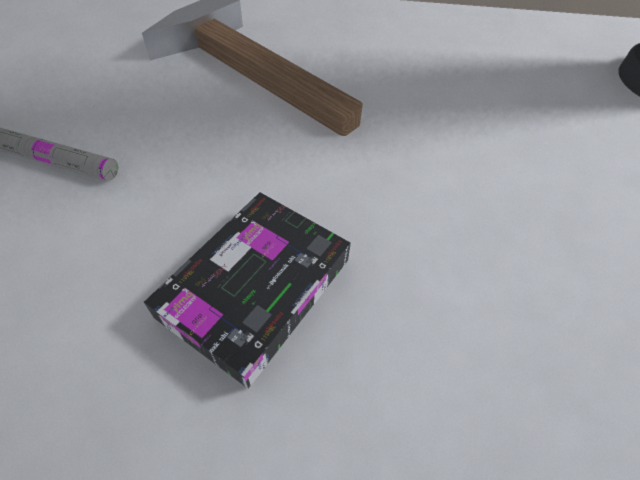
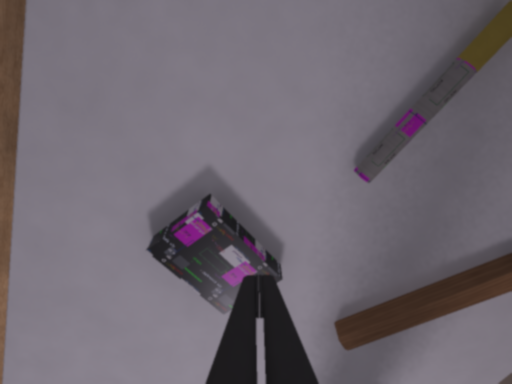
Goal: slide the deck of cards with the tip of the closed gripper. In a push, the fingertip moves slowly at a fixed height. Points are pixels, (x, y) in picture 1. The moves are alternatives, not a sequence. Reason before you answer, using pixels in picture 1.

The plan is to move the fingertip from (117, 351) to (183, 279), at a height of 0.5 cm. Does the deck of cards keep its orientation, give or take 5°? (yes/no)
Center of mass: (254, 279)
Looking along the push, its line passes 3.8 cm left of the center of mass.
Pushing on the left turns it clockwise.
Answer: no

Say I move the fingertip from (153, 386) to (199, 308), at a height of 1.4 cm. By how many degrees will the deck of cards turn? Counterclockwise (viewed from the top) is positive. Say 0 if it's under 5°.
Center of mass: (254, 279)
Looking along the push, its line passes 1.9 cm left of the center of mass.
Pushing on the left turns it clockwise.
Answer: -10

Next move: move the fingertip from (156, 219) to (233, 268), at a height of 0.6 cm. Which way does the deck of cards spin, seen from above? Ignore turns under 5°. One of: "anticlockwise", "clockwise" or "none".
Center of mass: (254, 279)
The line of the push goes through the center of mass.
That leaves almost no lever to turn it.
Answer: none

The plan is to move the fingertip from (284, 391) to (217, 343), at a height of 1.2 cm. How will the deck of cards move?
Center of mass: (254, 279)
Looking along the push, its line passes 4.2 cm left of the center of mass.
Pushing on the left turns it clockwise.
Answer: It slides, and turns clockwise by about 25° (seen from above).

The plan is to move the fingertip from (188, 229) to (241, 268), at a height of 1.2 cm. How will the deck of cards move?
Center of mass: (254, 279)
The line of the push goes through the center of mass.
That leaves almost no lever to turn it.
Answer: It slides along with almost no turn.

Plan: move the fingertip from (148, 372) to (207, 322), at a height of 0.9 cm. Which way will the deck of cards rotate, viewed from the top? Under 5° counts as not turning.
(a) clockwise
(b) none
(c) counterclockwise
Center of mass: (254, 279)
Looking along the push, its line passes 0.1 cm right of the center of mass.
That leaves almost no lever to turn it.
Answer: b

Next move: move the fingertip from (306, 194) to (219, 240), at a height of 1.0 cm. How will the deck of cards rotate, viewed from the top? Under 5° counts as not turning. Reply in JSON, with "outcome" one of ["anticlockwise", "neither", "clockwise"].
Center of mass: (254, 279)
Looking along the push, its line passes 3.7 cm right of the center of mass.
Pushing on the right turns it counterclockwise.
Answer: {"outcome": "anticlockwise"}

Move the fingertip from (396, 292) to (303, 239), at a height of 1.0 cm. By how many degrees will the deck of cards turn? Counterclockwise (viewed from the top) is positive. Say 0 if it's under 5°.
Center of mass: (254, 279)
Looking along the push, its line passes 4.1 cm right of the center of mass.
Pushing on the right turns it counterclockwise.
Answer: 26
